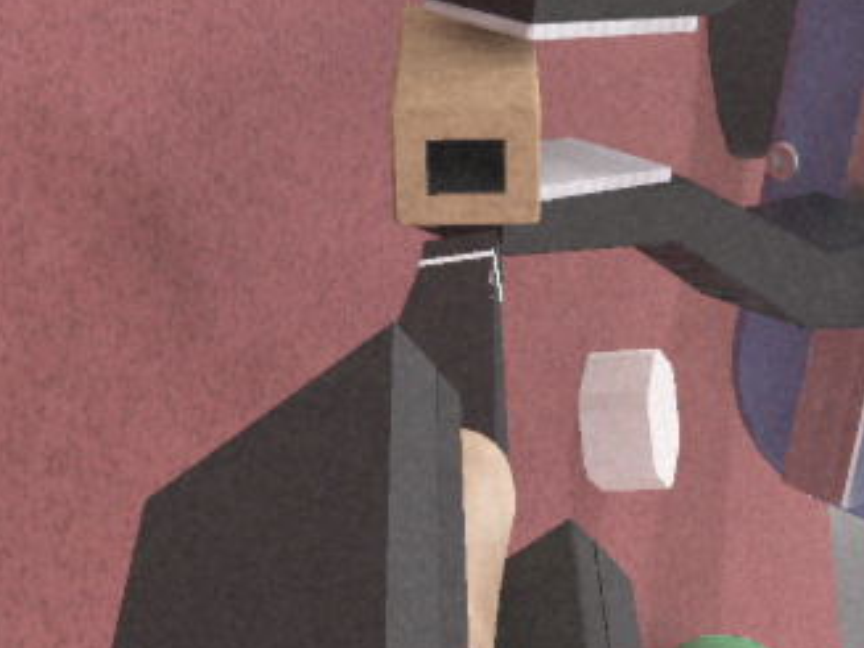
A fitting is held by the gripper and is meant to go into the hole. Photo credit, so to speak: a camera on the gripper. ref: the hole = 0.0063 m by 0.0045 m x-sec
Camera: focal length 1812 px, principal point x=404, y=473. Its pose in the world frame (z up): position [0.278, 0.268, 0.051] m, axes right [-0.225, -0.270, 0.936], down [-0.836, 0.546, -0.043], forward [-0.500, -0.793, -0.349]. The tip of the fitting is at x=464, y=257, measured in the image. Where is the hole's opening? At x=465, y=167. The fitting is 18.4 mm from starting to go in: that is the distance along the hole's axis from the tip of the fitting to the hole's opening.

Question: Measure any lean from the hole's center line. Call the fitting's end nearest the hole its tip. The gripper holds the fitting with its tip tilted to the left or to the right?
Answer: The tip is tilted to the right.

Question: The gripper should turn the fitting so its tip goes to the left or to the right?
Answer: So the tip goes to the left.

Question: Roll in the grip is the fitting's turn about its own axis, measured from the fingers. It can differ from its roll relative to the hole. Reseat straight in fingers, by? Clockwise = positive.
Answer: -28°

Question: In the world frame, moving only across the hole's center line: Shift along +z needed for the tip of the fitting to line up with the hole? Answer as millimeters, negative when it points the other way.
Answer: 0.0

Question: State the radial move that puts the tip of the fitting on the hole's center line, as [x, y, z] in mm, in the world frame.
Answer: [0.0, 0.0, 0.0]

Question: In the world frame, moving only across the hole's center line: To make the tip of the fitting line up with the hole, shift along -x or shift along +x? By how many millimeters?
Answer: 0.0 mm

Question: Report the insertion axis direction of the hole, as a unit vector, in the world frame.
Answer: [0.00, -0.97, -0.24]

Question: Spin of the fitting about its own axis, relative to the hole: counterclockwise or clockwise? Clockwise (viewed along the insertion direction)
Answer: counterclockwise

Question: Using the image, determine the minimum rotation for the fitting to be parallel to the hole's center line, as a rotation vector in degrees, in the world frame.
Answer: [2, -1, 3]

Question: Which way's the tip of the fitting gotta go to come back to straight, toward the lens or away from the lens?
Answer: Toward

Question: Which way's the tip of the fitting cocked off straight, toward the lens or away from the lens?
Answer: Away
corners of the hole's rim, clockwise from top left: x=427, y=142, x=502, y=140, x=502, y=191, x=429, y=192
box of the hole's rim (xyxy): [427, 140, 502, 192]
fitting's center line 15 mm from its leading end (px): x=451, y=337
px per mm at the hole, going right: 11.8
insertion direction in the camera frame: [0.03, -0.52, 0.85]
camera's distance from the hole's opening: 15.6 cm
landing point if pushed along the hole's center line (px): x=465, y=167
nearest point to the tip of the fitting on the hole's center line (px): x=464, y=257
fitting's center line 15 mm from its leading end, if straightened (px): x=463, y=348
